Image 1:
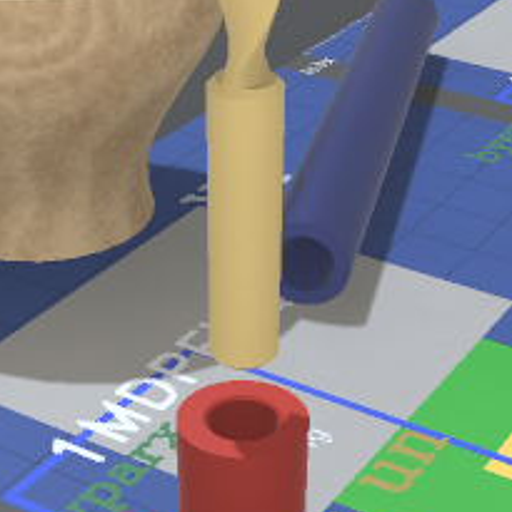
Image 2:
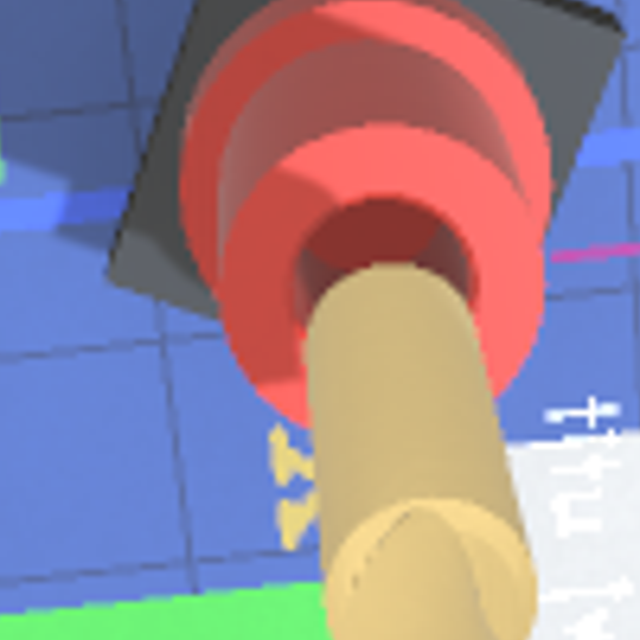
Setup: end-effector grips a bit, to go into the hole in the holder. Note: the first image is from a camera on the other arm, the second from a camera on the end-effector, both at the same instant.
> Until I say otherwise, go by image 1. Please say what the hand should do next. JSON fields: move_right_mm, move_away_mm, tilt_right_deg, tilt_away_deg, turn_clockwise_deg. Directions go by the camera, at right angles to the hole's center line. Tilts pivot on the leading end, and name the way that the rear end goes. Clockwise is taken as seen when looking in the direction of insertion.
{"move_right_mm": -0.1, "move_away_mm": -0.1, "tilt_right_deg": 0, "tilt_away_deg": 0, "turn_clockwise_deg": 0}
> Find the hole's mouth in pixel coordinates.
[242, 417]
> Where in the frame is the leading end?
[243, 354]
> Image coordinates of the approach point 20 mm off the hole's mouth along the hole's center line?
[243, 263]
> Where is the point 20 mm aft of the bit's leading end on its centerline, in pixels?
[245, 188]
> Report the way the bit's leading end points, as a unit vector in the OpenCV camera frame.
[-0.03, 0.80, 0.60]
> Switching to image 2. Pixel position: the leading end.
[390, 344]
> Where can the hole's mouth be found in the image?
[382, 288]
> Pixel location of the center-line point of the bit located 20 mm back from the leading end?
[414, 496]
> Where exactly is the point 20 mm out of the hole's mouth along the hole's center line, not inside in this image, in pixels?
[403, 424]
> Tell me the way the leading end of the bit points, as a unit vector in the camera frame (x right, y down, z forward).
[0.00, -0.45, 0.89]
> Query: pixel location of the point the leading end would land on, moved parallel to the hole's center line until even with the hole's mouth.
[381, 290]
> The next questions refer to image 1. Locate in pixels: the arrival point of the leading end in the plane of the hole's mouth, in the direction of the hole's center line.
[243, 417]
